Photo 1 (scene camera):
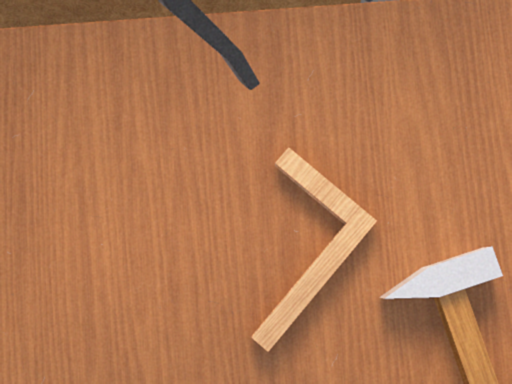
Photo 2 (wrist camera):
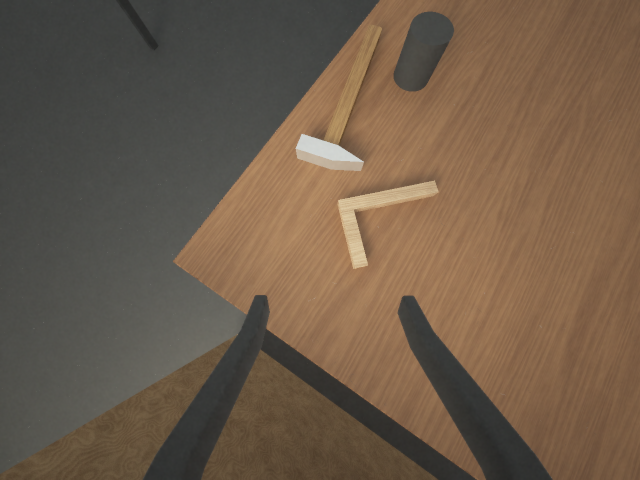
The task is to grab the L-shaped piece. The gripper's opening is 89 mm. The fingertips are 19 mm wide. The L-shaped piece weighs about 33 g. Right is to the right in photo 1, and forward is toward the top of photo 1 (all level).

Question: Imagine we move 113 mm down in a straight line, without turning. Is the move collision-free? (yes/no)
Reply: yes
